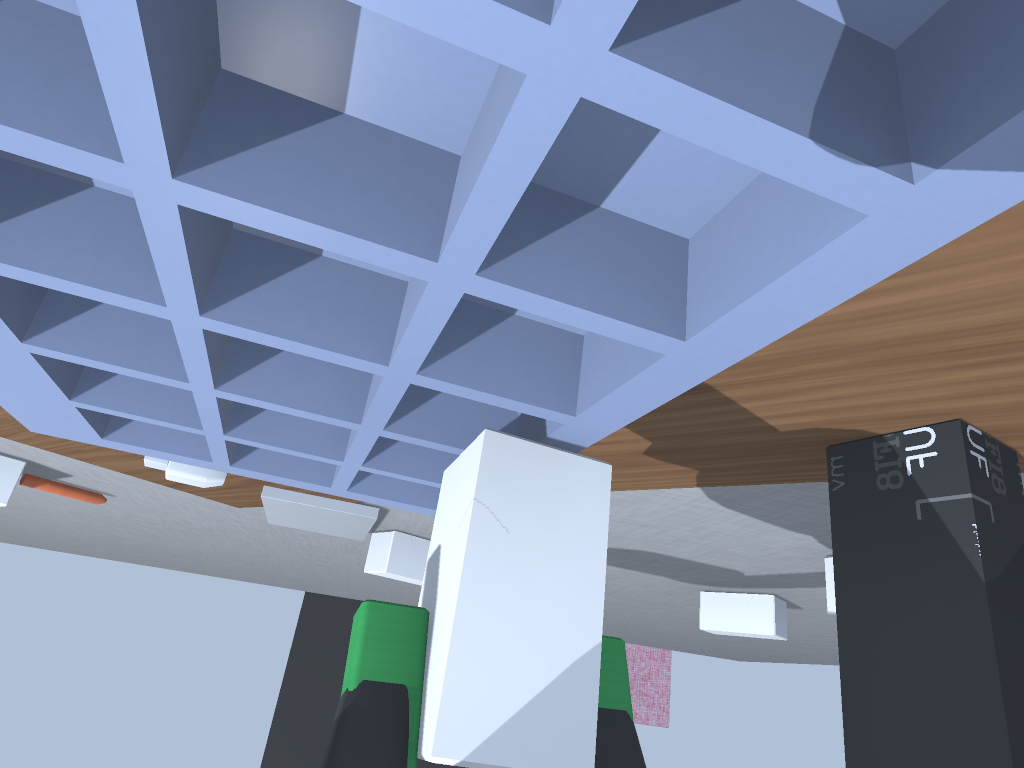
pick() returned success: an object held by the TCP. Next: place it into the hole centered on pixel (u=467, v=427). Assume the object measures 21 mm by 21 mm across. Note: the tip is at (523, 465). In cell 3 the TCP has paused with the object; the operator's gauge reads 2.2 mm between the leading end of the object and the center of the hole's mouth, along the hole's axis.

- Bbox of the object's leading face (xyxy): [448, 427, 606, 495]
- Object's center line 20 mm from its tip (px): (507, 589)
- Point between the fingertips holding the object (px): (494, 627)
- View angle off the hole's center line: 71°
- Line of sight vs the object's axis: 68°
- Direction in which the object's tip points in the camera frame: [0.13, -0.87, 0.48]
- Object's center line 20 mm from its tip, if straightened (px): (506, 591)
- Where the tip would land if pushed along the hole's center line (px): (525, 452)

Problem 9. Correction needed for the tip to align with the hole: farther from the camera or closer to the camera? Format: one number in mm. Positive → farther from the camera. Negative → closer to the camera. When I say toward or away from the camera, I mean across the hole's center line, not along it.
-8.0

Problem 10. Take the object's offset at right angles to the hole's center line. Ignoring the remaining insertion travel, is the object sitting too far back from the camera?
Yes.

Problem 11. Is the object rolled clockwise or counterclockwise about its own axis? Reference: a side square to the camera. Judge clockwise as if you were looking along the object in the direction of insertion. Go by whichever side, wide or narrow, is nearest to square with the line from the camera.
Clockwise

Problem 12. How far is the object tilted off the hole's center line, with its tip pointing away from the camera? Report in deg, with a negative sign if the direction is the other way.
5

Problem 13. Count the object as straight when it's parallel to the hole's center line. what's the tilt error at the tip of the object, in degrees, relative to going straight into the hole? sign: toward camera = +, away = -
-5°

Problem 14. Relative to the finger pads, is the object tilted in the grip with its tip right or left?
Right

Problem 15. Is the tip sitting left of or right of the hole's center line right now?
Right

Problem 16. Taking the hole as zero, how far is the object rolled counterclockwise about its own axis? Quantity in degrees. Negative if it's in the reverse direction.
-1
